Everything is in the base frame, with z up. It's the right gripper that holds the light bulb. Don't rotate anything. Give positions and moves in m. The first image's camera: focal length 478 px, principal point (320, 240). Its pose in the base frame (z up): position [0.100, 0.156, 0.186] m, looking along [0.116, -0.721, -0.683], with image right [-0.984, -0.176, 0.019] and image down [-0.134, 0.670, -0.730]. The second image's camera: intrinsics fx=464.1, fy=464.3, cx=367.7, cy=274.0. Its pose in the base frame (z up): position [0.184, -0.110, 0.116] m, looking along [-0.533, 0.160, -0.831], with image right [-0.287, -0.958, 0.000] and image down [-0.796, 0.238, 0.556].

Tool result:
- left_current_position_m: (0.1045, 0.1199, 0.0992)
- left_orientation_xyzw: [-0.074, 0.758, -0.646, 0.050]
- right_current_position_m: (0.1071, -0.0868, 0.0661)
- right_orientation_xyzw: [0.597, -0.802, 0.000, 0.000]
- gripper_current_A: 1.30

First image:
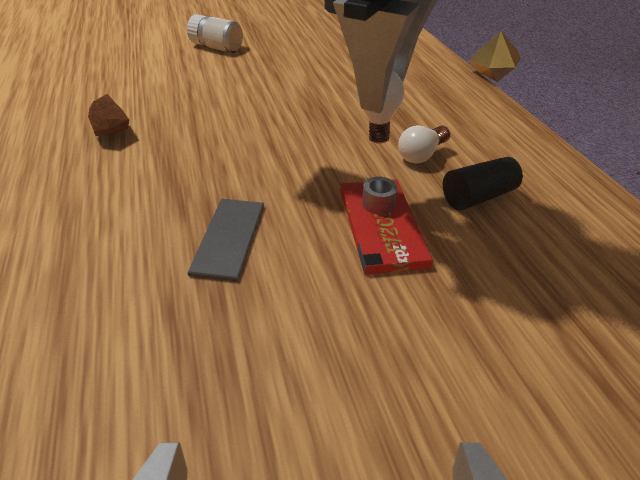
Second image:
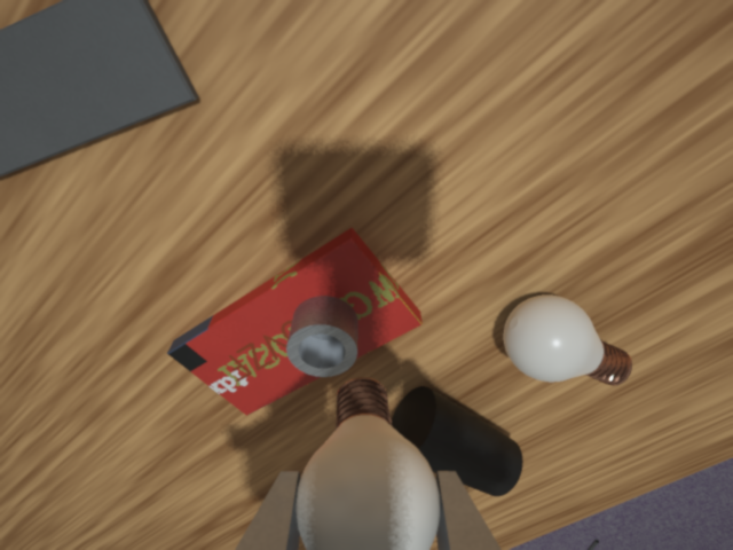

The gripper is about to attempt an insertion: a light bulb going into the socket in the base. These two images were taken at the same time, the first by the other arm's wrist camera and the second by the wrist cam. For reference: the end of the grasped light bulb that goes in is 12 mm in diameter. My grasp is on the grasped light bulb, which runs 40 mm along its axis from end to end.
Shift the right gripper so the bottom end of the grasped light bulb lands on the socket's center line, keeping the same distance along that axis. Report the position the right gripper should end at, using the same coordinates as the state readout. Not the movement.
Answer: (0.1028, -0.0735, 0.0661)

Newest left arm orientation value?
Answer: [-0.074, 0.758, -0.646, 0.050]

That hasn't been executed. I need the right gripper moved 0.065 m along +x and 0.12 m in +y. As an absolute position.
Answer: (0.1721, 0.0332, 0.0661)
